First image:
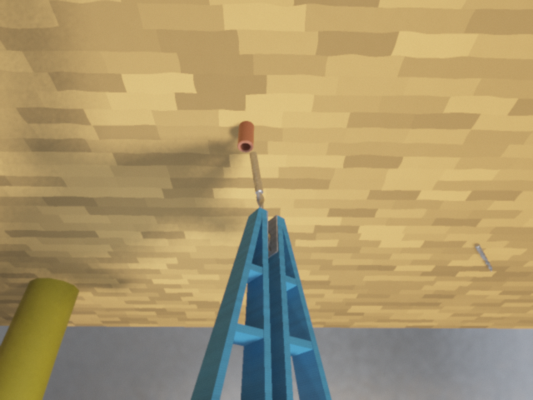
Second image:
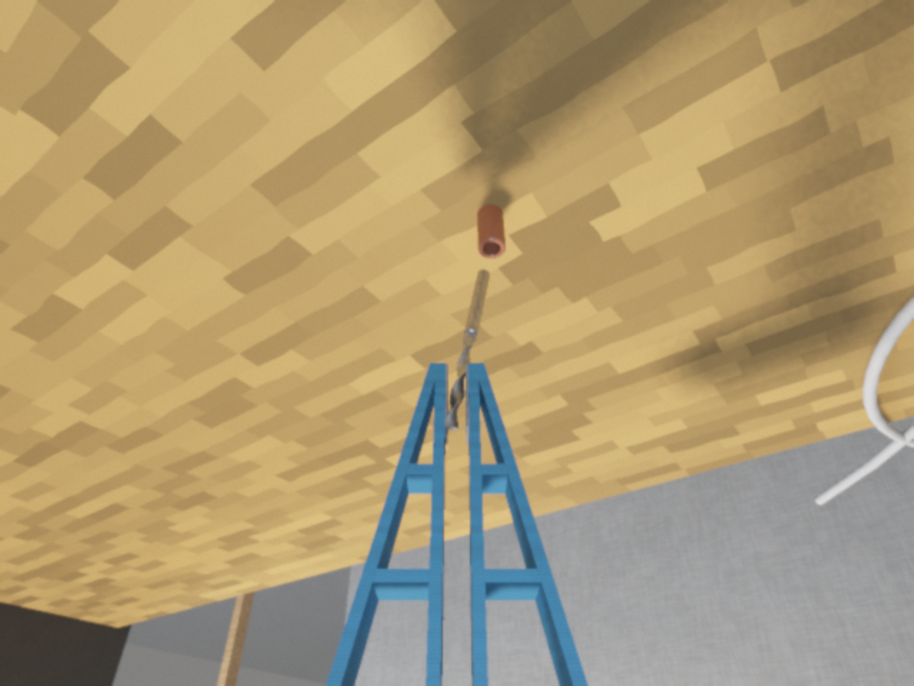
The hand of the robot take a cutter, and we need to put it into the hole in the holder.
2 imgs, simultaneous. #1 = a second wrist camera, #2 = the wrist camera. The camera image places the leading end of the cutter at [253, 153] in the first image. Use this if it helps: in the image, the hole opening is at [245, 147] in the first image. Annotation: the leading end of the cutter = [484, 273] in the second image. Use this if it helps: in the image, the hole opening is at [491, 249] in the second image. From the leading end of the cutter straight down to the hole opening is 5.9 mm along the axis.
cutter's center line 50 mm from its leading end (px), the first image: [268, 251]
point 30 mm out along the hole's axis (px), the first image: [242, 195]
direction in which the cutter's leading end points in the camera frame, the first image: [-0.14, -0.83, 0.53]
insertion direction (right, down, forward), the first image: [0.00, -0.78, 0.63]
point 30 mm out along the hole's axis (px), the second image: [496, 332]
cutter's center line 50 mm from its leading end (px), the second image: [450, 427]
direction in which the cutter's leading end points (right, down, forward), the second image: [0.18, -0.77, 0.62]
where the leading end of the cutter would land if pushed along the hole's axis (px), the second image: [483, 258]
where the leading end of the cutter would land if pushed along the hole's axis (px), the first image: [253, 144]
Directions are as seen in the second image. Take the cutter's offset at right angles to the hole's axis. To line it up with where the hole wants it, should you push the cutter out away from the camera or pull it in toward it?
Pull in
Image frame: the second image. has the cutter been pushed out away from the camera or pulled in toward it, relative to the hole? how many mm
pushed out away from the camera, 3.2 mm
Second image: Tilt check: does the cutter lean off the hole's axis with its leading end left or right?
right
